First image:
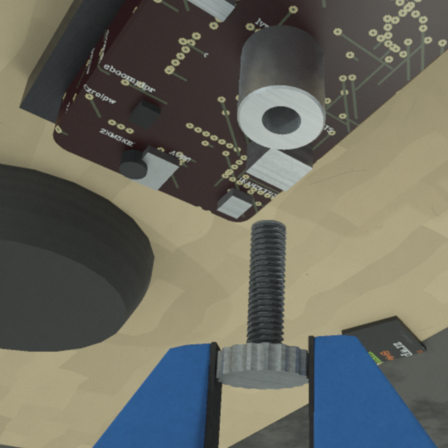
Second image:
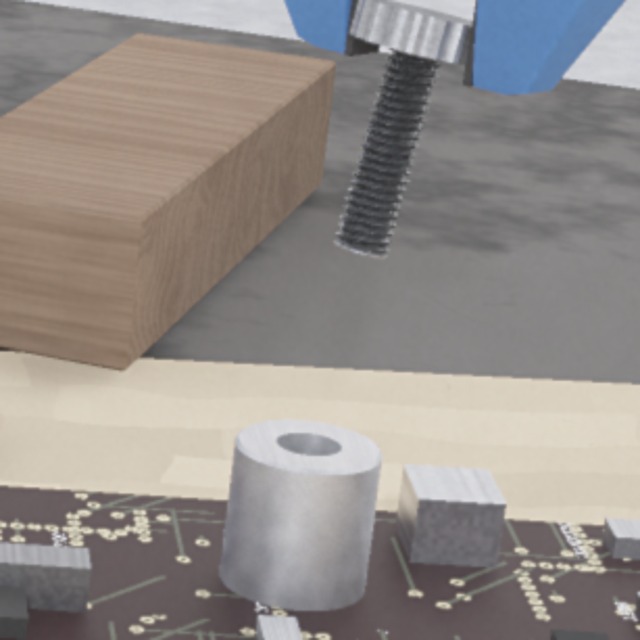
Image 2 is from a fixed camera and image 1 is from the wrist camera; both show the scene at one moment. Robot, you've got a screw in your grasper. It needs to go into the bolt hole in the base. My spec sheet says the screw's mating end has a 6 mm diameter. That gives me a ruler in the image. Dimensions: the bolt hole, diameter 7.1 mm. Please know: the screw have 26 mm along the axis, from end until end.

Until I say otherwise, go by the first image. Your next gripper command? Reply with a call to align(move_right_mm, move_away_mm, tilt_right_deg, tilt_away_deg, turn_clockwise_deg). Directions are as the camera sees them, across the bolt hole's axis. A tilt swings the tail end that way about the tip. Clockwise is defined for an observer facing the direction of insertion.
align(1.7, -2.2, 0, -12, 0)
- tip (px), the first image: [268, 226]
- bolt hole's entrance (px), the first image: [281, 120]
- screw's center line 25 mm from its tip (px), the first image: [263, 374]
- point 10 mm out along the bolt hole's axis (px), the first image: [280, 162]
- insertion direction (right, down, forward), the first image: [-0.04, -0.85, 0.53]
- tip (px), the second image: [359, 250]
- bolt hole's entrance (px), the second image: [308, 444]
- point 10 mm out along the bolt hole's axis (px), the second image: [319, 357]
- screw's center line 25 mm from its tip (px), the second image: [425, 20]
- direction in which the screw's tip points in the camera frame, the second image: [-0.22, 0.94, 0.24]
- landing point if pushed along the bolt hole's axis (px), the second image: [334, 446]
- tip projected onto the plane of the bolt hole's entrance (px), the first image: [272, 128]
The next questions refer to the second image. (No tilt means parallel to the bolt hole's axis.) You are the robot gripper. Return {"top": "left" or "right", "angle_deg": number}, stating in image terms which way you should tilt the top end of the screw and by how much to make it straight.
{"top": "left", "angle_deg": 9}
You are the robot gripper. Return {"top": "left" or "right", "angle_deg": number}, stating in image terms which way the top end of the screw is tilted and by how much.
{"top": "right", "angle_deg": 9}
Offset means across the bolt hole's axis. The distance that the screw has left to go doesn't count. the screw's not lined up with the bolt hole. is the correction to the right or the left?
to the left
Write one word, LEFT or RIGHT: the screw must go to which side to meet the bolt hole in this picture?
LEFT
